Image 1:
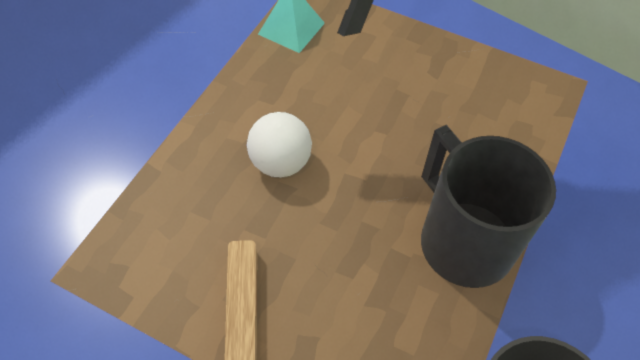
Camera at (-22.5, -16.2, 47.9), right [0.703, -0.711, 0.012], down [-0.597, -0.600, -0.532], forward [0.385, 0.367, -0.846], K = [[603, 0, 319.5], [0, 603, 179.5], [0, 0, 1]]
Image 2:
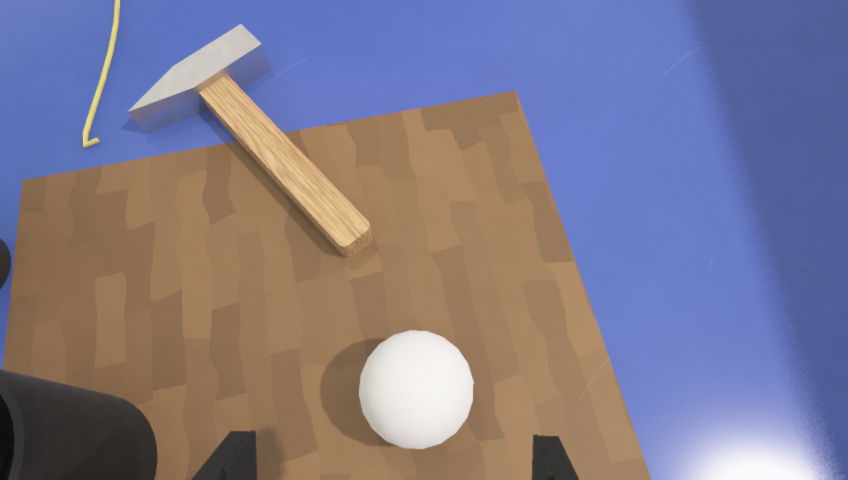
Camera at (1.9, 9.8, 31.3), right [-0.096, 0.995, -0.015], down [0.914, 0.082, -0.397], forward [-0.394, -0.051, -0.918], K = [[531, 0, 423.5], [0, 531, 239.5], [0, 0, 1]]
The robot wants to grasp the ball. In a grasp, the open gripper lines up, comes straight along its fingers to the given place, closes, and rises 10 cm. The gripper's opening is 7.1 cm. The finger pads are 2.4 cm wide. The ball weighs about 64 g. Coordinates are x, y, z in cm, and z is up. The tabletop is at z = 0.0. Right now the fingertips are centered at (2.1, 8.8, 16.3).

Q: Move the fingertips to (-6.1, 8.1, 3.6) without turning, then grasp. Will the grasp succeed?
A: No
